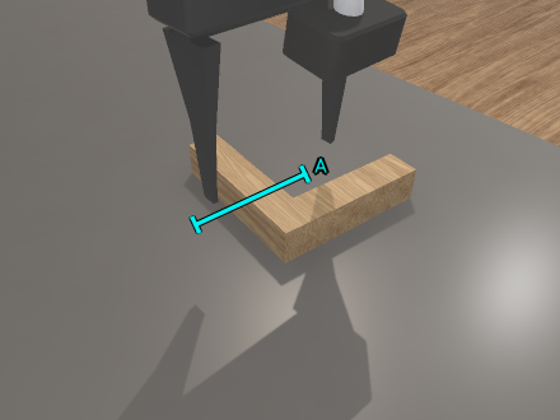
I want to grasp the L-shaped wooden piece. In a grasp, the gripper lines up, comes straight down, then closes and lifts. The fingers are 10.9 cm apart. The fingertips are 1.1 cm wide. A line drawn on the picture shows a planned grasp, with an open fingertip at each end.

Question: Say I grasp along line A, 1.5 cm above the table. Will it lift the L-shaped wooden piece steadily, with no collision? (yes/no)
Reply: yes
